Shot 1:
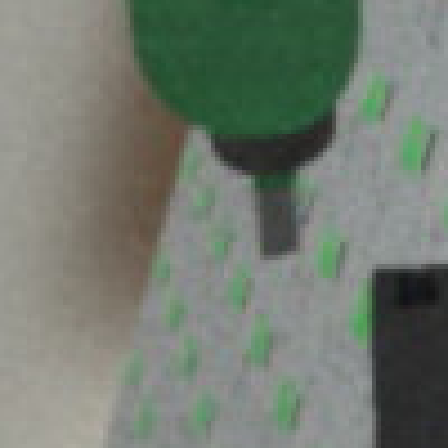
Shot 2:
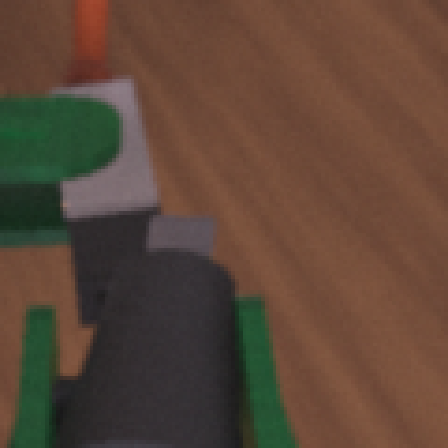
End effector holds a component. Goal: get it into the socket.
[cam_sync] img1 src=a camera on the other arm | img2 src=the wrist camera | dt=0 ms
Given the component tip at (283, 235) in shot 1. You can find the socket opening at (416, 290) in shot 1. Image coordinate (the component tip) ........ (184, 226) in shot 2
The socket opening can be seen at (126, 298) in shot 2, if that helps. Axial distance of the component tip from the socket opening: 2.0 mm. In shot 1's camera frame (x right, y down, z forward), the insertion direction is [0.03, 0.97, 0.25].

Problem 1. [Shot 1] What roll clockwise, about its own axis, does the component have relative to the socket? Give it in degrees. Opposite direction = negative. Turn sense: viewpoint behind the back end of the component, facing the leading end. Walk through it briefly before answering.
Across its leading end, its midline runs from (264, 235) to (302, 235)
Matched to the socket, that would run from (264, 236) to (302, 234)
So it's rolled about 2° clockwise
So: 2
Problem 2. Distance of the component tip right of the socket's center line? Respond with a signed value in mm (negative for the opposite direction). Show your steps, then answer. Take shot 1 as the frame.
Leading end at (283, 235), socket at (416, 290)
Gap along the axis ≈ 2.0 mm
Pushed straight in, it lands at (284, 262)
Its miss has a component of 130.2 px left
Scale that way ≈ 14.94 px/mm
Offset = 130.2 / 14.94 = 8.7 mm
So: -8.7
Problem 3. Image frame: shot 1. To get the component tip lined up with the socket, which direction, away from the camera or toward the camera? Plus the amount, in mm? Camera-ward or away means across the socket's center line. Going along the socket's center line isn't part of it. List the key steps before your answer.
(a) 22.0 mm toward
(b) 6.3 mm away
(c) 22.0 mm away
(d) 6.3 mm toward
Shot 1: leading end at (283, 235), socket at (416, 290)
Shot 2: leading end at (184, 226), socket at (126, 298)
Let g be the gap along the axis, d the offset away from shot 1's camera, and s the offset to the right in shot 1
s ≈ -8.7 mm
In shot 1 it looks 4.1 mm out along the axis: 0.92 g + 0.38 d + 0.02 s = 4.1
In shot 2 it looks 6.4 mm across the axis (right is positive): 1.0 d - 0.01 s = 6.4
Solving: g = 2.0 mm, d = 6.3 mm
So: d
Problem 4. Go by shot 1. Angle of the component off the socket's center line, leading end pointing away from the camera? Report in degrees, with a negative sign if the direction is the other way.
14
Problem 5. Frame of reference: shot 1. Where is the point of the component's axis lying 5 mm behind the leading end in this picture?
(277, 174)
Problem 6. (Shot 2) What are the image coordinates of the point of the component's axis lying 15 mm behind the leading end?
(166, 340)
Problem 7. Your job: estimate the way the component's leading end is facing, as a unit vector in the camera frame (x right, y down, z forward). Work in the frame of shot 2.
[0.13, -0.43, 0.90]
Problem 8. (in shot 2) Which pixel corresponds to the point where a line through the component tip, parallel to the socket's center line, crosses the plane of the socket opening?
(180, 213)
